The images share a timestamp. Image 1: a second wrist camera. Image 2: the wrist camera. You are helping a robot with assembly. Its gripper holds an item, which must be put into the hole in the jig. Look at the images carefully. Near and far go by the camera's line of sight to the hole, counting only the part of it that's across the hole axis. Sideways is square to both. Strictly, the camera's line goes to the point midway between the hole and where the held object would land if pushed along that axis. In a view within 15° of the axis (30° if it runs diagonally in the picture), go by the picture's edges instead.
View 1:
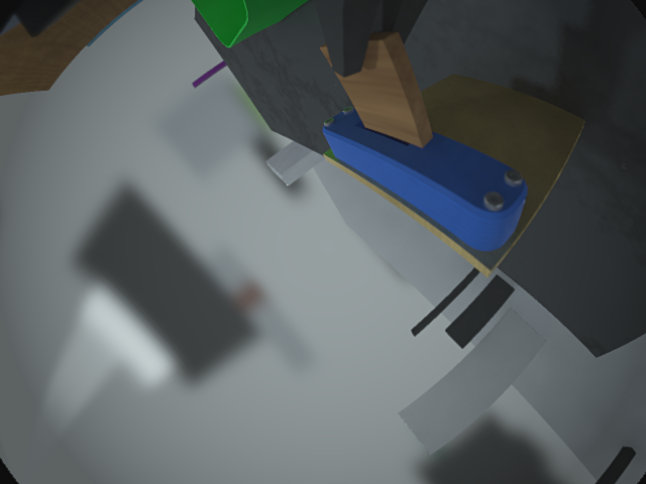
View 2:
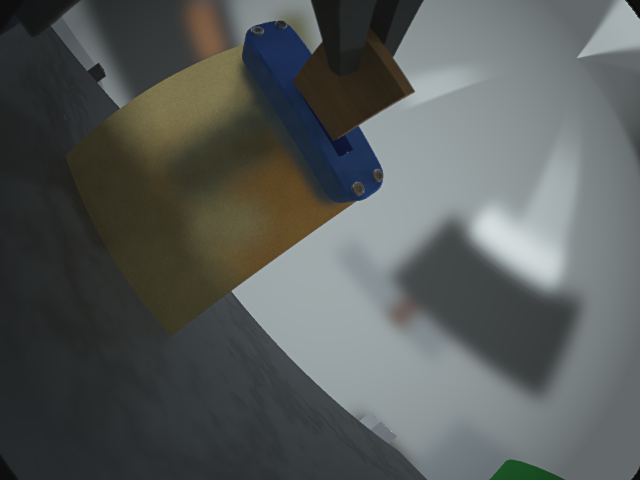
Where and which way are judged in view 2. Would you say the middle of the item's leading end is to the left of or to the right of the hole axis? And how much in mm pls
5.7 mm left
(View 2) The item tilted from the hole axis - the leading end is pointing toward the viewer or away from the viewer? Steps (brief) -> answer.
If it were straight, the item would be seen about 34° from end-on
It's seen about 41° from end-on
Its back end leans 41 - 34 = 7° away from the viewer, so its leading end points toward the viewer
Final answer: toward
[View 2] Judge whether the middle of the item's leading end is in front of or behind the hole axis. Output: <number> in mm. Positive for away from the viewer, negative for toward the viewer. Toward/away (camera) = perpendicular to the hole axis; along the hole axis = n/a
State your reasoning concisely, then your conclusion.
View 2: leading end at (318, 107), hole at (326, 120)
View 1: leading end at (396, 131), hole at (384, 129)
Let g be the gap along the axis, d the offset away from view 2's camera, and s the offset to the right in view 2
s ≈ -5.7 mm
In view 2 it looks 1.2 mm out along the axis: 0.54 g + 0.84 d + 0.05 s = 1.2
In view 1 it looks -1.8 mm out along the axis: 0.87 g - 0.4 d + 0.29 s = -1.8
Solving: g = 0.5 mm, d = 1.4 mm
Final answer: 1.4
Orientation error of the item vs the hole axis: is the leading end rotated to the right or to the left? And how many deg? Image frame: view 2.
2° left
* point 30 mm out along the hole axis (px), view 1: (358, 54)
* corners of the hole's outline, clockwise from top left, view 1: (354, 125), (367, 117), (421, 135), (407, 145)
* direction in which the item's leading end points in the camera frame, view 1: [0.47, 0.44, 0.76]
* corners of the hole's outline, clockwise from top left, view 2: (299, 92), (314, 86), (353, 149), (339, 157)
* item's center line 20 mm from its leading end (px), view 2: (347, 79)
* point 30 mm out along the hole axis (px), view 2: (370, 82)
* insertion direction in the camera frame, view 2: [-0.38, -0.09, 0.92]
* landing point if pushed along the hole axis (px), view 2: (317, 108)
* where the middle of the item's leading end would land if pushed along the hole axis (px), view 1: (396, 132)
